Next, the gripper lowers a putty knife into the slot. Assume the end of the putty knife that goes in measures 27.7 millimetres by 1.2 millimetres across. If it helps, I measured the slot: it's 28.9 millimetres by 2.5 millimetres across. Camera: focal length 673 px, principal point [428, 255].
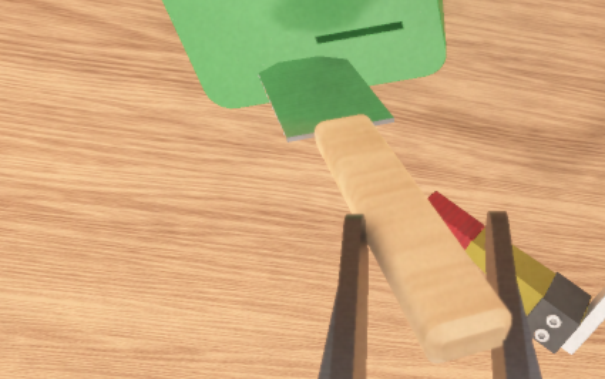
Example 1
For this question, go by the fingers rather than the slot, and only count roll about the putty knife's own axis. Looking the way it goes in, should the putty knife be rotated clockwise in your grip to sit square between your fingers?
Yes
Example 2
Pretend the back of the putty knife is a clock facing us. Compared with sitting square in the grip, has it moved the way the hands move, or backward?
It has moved backward, 1.6°.
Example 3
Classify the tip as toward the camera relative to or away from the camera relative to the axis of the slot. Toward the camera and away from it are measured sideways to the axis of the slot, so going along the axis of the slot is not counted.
away
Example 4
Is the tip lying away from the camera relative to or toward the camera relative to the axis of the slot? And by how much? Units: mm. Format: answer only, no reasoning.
away, 7.3 mm
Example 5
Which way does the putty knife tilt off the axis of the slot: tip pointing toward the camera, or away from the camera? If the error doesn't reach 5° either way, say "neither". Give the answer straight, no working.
away
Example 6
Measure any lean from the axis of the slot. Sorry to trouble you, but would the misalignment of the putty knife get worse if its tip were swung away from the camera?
Yes
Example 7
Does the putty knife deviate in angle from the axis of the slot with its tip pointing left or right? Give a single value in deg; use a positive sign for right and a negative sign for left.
-15.6
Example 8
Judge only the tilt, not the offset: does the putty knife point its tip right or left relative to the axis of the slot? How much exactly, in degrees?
left, 15.6°
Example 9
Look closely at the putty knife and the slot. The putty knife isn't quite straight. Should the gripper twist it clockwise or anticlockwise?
anticlockwise
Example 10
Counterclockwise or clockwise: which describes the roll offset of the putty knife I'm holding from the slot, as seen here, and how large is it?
Clockwise, 9.3°.
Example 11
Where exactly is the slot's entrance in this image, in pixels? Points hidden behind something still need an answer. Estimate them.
[359, 33]
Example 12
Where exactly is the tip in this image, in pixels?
[298, 60]
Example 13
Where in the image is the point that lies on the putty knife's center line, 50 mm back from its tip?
[335, 119]
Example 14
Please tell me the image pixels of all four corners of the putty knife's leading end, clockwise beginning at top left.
[278, 62], [318, 56], [319, 57], [278, 64]
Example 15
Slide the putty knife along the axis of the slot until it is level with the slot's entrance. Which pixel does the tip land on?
[303, 40]
